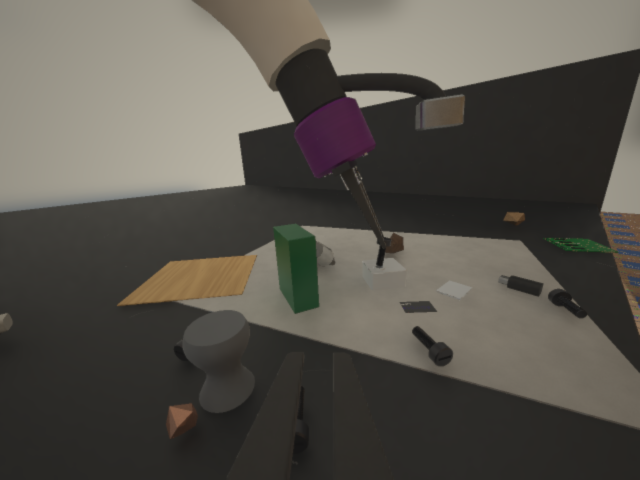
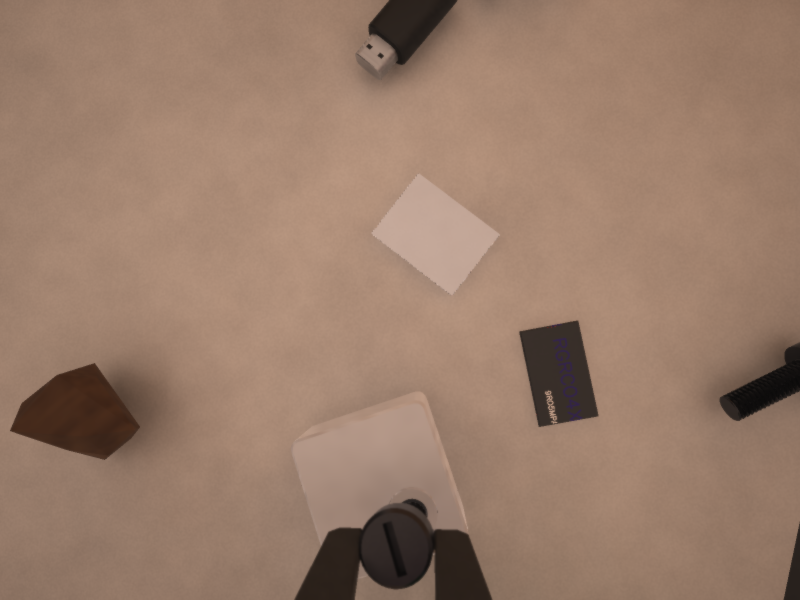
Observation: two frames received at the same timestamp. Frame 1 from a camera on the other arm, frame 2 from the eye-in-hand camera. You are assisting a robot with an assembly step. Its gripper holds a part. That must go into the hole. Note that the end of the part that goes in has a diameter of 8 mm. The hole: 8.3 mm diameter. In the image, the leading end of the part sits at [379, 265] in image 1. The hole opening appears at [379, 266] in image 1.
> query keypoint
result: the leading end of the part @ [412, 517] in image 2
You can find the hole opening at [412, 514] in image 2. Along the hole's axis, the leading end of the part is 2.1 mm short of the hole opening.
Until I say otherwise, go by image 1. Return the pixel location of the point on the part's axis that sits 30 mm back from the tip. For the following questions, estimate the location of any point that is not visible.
[384, 239]

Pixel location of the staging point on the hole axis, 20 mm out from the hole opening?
[379, 250]

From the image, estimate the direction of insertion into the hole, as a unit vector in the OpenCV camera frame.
[0.05, 0.95, 0.29]

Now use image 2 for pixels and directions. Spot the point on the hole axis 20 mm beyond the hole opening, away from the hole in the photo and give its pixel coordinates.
[409, 547]

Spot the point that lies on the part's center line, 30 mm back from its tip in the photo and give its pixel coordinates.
[395, 547]

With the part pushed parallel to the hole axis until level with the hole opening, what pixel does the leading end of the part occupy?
[412, 514]

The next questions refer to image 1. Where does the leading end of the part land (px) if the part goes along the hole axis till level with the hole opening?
[379, 266]

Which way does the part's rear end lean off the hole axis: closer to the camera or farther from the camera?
farther

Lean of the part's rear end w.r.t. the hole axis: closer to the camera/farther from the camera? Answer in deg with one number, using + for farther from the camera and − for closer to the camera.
5

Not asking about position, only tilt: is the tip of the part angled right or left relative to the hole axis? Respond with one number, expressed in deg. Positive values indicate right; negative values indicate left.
-9

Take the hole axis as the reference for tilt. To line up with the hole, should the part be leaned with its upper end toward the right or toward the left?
Its upper end should be leaned toward the left.

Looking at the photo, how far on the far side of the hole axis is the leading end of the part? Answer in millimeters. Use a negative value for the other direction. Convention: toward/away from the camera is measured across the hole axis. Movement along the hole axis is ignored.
0

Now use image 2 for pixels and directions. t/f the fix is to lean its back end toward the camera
false

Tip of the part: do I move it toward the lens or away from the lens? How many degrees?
Toward the lens, 9°

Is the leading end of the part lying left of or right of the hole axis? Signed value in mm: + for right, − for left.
0
